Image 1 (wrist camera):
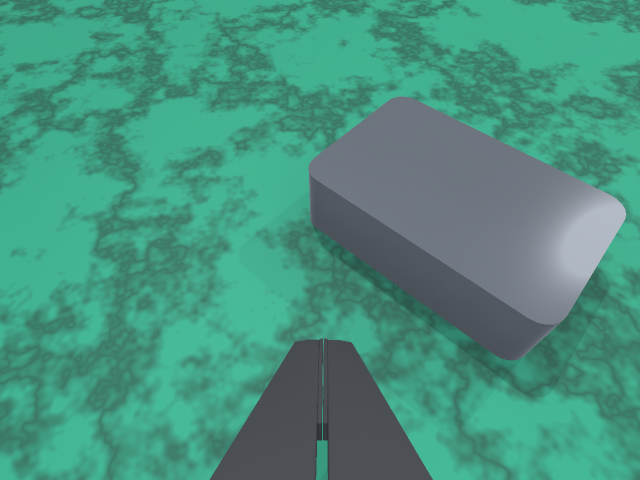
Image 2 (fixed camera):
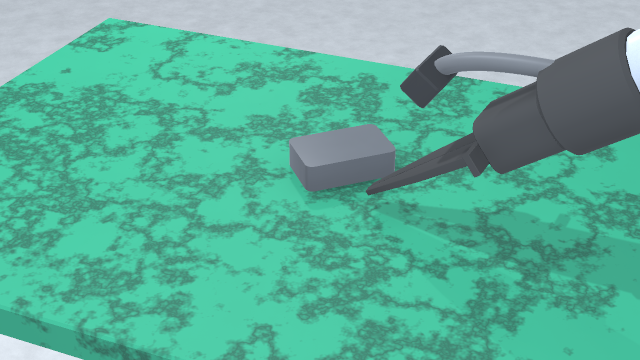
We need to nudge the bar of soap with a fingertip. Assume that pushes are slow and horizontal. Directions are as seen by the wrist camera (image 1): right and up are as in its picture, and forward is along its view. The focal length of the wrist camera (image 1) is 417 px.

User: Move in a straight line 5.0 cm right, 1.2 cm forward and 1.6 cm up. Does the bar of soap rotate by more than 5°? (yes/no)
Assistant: yes

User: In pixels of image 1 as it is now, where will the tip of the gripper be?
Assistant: (497, 279)

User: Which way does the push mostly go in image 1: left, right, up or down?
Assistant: right

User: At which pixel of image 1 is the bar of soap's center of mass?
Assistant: (450, 212)

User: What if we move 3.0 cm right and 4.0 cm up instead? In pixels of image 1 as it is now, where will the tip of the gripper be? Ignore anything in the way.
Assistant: (437, 192)
